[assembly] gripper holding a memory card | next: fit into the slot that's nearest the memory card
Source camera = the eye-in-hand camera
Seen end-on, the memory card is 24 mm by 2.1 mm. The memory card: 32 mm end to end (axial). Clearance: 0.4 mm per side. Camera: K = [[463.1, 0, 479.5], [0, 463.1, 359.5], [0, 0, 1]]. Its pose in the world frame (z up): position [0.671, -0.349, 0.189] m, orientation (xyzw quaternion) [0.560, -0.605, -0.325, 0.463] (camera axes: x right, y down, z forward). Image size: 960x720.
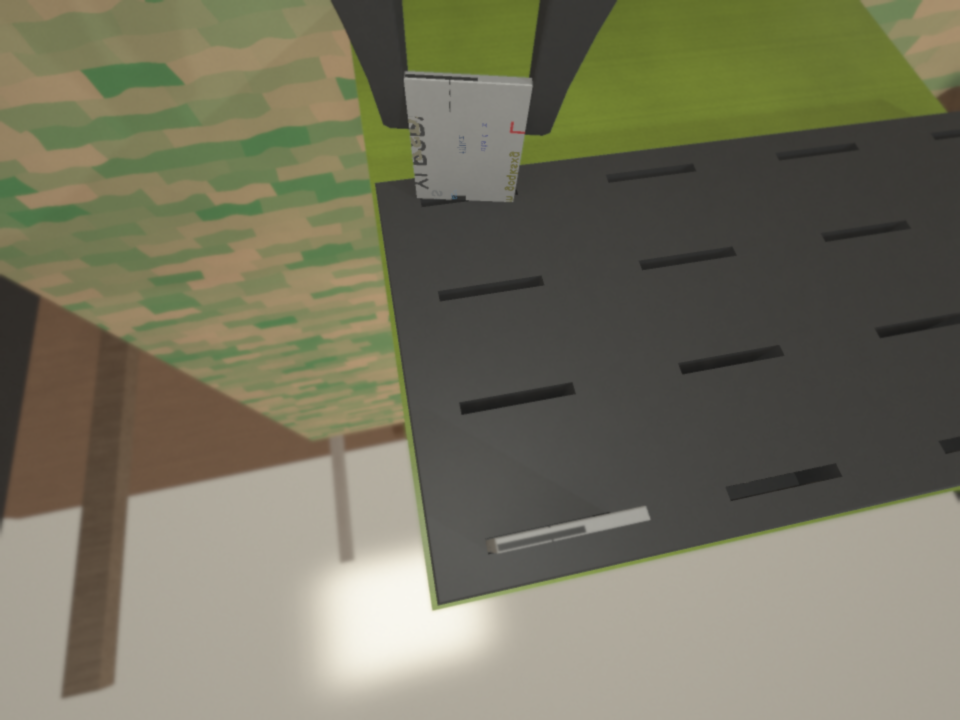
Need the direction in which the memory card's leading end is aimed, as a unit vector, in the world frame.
[-1.00, -0.01, 0.00]

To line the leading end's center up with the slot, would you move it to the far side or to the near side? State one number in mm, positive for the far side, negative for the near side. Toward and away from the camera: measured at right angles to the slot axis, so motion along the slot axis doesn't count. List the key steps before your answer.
Leading end at x=465, y=197, slot at x=469, y=196
Gap along the axis ≈ 0.2 mm
Pushed straight in, it lands at x=465, y=197
Its miss has a component of 1.5 px to the near side
Scale that way ≈ 3.16 px/mm
Offset = 1.5 / 3.16 = 0.5 mm
Answer: +0.5

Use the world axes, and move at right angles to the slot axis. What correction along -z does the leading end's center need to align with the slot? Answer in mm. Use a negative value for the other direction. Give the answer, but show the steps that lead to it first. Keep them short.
Move right ≈ 1.0 mm, along [0.01, -0.98, 0.21]
Move to the far side ≈ 0.5 mm, along [0.00, -0.21, -0.98]
z: 1.0 × 0.21 + 0.5 × -0.98 = -0.3 mm
Answer: +0.3

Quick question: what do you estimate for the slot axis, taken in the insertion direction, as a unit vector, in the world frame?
[-1.00, -0.01, 0.00]

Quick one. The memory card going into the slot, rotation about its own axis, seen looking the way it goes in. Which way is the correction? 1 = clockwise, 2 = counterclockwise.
2

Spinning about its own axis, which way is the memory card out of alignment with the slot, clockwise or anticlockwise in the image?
It's out clockwise.
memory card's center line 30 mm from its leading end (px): x=468, y=87
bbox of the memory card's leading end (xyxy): [417, 191, 513, 202]
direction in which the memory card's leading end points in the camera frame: [-0.05, 0.37, 0.93]
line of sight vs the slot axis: 41°
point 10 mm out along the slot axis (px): x=470, y=166
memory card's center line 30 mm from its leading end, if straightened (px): x=467, y=87
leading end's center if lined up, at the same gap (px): x=469, y=195
